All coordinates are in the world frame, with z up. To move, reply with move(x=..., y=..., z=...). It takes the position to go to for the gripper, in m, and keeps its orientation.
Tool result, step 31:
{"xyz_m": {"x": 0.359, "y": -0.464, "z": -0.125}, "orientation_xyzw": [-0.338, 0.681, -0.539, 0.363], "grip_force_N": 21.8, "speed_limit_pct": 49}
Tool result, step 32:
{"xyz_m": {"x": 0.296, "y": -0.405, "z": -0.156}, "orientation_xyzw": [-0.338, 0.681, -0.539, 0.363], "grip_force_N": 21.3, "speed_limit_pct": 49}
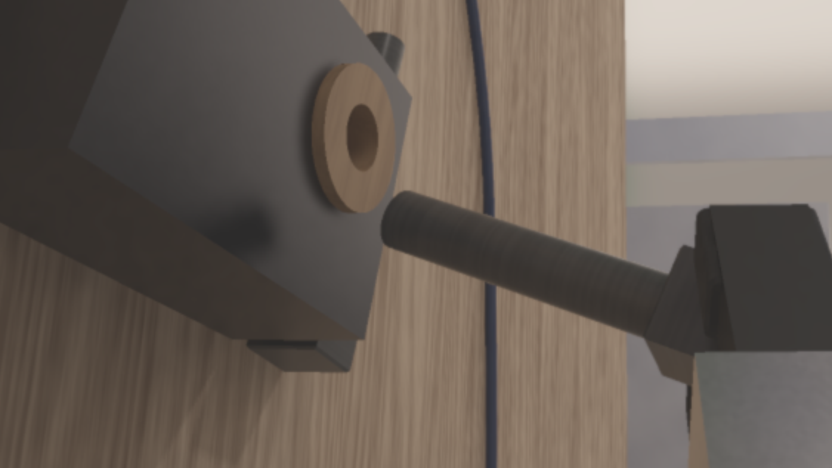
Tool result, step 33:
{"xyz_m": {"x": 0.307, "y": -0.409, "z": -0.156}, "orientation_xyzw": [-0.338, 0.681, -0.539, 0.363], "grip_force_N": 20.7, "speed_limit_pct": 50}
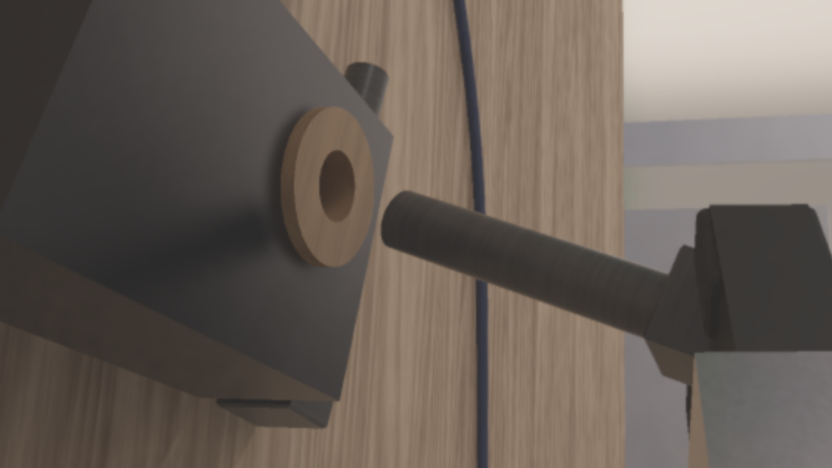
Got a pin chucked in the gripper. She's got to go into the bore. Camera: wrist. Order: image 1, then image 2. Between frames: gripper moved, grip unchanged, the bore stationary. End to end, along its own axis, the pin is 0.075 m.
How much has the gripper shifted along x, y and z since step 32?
{"x": 0.011, "y": -0.004, "z": 0.000}
